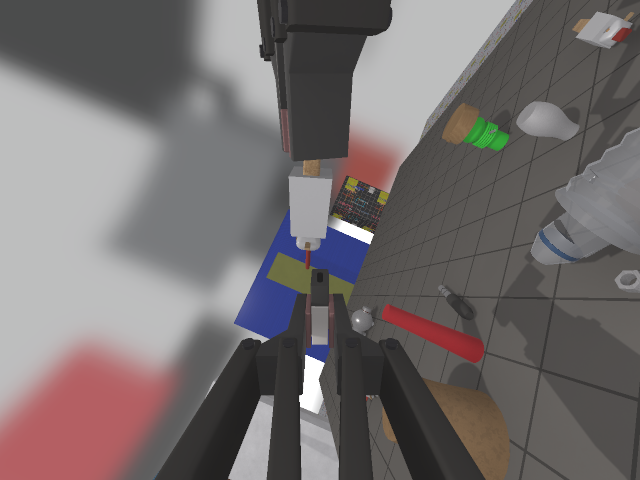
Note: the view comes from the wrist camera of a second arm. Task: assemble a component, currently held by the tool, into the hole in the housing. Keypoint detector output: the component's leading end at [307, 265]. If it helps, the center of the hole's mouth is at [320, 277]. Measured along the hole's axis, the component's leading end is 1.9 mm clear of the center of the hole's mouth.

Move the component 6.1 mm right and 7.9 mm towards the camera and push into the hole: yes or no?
No. Tilt the component's rear end 3 degrees left and 2 degrees away from the camera, pivoting on its tip. Then make that move, and push it straight in.
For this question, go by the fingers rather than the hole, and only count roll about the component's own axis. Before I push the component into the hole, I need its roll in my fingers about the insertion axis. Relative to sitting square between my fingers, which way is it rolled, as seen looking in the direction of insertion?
Clockwise
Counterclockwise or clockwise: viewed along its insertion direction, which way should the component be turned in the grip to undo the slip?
It should be turned counterclockwise in the grip.
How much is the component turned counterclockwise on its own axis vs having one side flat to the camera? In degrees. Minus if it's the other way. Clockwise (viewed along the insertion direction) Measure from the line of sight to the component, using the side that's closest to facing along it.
-3
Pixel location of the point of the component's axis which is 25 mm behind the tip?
[309, 221]
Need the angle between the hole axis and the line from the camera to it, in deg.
55
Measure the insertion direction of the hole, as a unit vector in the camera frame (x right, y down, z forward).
[0.00, 0.89, 0.45]
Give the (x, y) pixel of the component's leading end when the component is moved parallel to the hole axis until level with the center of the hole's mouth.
[307, 268]
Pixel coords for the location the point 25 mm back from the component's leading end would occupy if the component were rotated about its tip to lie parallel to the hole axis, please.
[306, 220]
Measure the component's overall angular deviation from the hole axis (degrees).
4
